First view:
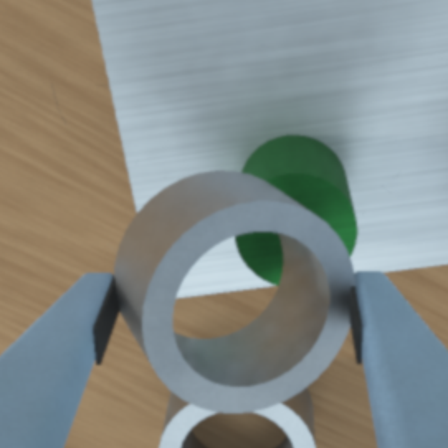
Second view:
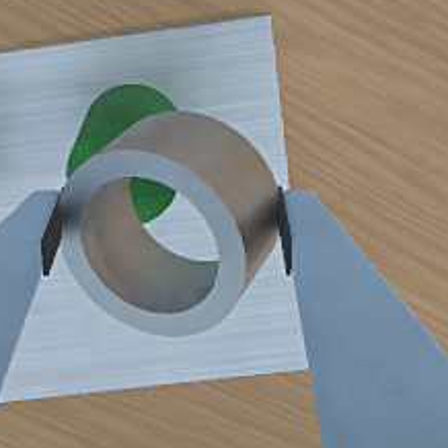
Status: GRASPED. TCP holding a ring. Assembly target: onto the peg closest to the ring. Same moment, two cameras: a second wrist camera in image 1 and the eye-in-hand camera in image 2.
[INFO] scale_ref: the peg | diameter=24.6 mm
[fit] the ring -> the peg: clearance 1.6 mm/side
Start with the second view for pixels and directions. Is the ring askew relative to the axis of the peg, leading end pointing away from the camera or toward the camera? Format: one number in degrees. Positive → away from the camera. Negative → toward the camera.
-6

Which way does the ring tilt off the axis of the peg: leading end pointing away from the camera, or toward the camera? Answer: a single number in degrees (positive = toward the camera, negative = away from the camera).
6

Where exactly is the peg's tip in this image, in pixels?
x=122, y=176

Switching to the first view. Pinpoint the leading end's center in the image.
x=214, y=269

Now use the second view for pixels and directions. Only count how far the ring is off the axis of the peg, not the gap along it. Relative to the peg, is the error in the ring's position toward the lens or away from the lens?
Toward the lens

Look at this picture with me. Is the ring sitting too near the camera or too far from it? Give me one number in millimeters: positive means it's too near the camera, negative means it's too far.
+3.8 mm

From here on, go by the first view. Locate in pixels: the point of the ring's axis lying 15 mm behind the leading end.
x=242, y=299

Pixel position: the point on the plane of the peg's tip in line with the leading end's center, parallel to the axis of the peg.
x=218, y=238

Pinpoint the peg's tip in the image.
x=295, y=232

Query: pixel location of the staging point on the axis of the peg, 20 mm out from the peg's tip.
x=298, y=273

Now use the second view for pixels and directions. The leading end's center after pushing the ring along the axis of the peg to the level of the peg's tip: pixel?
x=193, y=170

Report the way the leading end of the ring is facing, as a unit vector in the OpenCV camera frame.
[0.39, -0.41, 0.82]

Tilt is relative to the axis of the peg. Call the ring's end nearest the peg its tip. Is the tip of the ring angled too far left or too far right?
Too far right

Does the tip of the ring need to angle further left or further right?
Further left

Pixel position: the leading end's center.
x=191, y=199

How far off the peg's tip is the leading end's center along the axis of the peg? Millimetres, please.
15.4 mm

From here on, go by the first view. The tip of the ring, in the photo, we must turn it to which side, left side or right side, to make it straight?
right

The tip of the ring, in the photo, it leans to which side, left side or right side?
left

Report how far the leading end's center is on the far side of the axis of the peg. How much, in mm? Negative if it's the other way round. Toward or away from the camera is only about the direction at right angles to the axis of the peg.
2.2

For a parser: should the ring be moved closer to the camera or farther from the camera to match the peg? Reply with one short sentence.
It should be moved closer to the camera.
